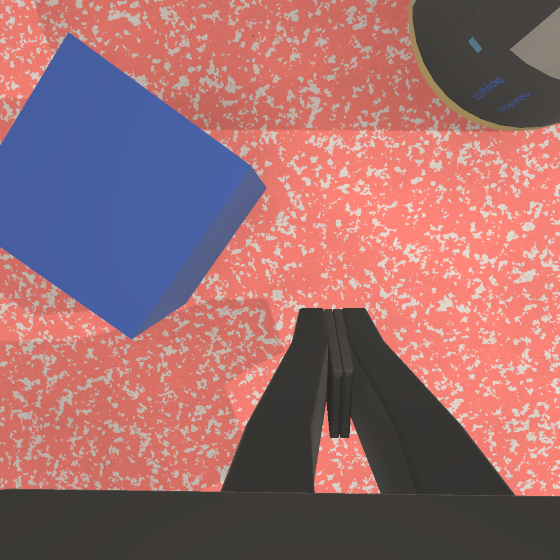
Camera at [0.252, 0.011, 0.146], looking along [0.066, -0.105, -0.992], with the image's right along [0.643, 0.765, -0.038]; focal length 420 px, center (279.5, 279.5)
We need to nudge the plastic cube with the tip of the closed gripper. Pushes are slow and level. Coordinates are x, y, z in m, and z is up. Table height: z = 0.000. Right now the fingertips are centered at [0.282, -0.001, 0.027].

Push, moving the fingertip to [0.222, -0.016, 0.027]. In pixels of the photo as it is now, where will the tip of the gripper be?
[153, 209]

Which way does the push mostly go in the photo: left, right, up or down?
left

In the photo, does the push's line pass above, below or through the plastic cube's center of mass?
Through it

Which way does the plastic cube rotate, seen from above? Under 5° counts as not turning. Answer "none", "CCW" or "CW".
none
